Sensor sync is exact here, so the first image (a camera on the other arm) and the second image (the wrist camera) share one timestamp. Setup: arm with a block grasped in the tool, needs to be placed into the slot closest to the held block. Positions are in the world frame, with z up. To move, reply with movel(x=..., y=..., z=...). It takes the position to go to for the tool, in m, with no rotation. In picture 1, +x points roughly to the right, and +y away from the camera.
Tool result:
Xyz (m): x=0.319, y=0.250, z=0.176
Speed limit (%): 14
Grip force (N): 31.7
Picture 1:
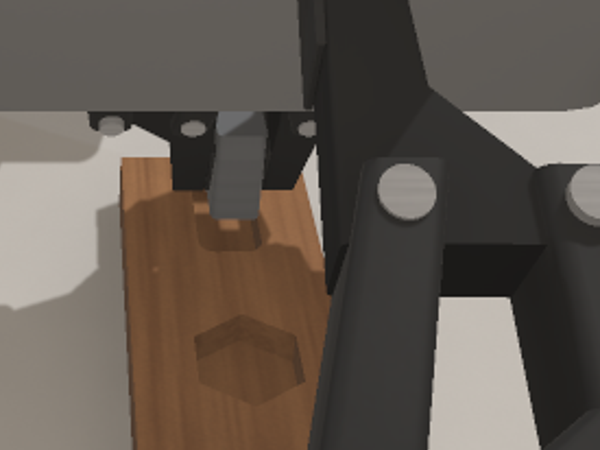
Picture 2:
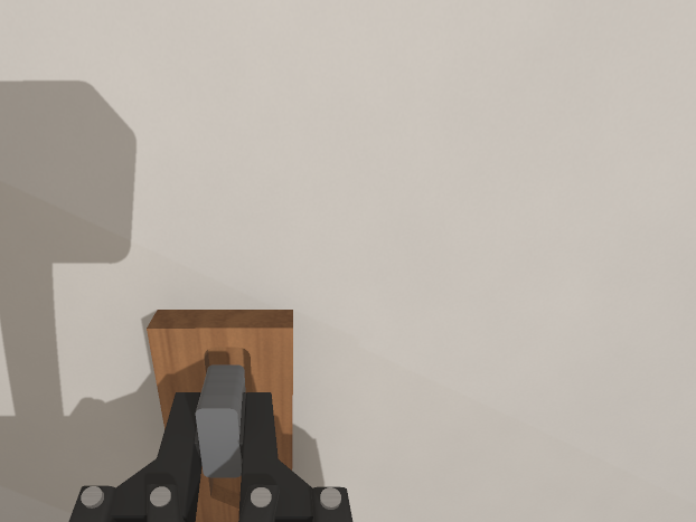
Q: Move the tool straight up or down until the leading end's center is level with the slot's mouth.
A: movel(x=0.319, y=0.250, z=0.169)
